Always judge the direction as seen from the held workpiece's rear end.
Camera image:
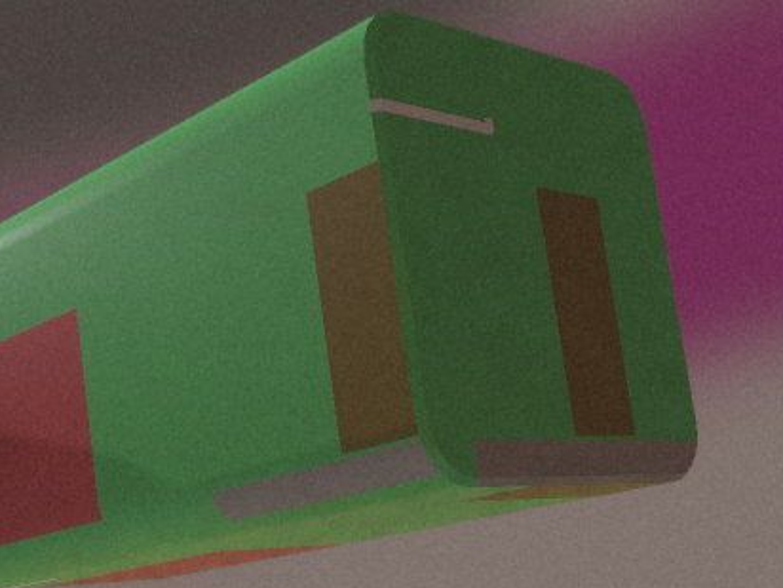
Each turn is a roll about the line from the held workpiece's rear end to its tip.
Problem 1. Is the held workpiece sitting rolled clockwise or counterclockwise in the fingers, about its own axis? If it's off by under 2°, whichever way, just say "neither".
counterclockwise
